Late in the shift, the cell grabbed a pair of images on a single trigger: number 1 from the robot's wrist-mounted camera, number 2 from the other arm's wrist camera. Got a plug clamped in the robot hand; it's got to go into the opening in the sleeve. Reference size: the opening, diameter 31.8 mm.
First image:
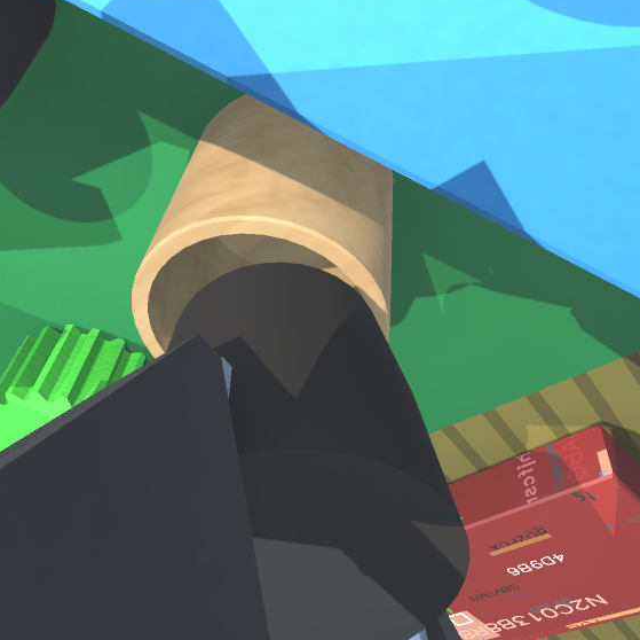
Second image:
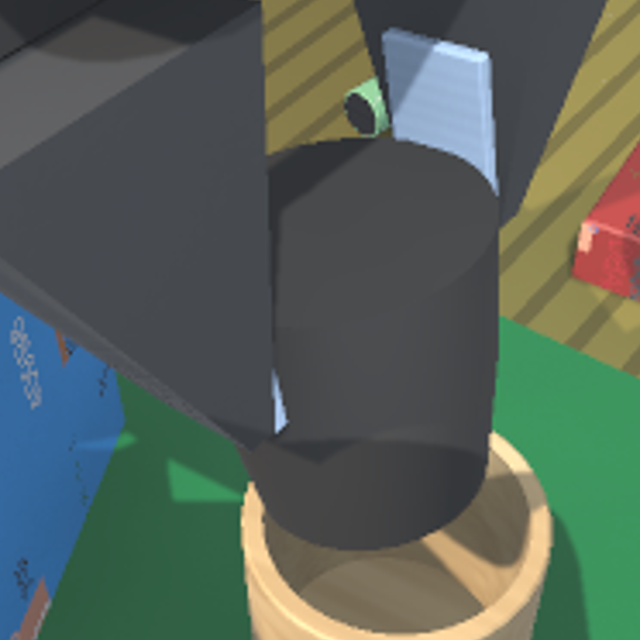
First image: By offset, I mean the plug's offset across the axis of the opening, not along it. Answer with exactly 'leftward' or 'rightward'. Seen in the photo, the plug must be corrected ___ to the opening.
leftward
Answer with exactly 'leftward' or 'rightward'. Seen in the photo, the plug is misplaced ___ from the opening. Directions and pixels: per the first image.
rightward
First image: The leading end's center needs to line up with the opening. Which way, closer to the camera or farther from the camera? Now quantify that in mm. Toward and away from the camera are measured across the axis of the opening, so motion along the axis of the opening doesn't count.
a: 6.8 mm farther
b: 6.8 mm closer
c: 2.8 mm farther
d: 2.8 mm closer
c
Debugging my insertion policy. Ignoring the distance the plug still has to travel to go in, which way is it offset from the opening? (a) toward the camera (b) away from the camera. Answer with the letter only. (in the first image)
a
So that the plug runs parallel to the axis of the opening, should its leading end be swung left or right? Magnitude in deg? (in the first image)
Right, 9°
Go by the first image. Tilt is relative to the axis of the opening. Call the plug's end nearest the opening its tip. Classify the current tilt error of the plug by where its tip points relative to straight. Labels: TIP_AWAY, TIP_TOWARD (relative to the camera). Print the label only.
TIP_AWAY
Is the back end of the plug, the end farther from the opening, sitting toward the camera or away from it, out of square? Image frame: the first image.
Toward the camera
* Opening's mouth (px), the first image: (257,327)
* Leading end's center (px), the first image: (276,350)
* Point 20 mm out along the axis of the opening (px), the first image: (231,439)
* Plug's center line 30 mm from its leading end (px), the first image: (287,547)
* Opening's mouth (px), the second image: (396,516)
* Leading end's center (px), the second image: (370,462)
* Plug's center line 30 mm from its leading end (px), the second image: (334,249)
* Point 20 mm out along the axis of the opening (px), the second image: (403,406)
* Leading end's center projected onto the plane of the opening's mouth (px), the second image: (369,496)
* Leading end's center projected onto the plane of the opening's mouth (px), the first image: (282,317)
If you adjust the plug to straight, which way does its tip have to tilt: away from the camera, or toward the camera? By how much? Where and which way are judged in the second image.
Away from the camera, 8 degrees
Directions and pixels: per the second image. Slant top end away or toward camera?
toward
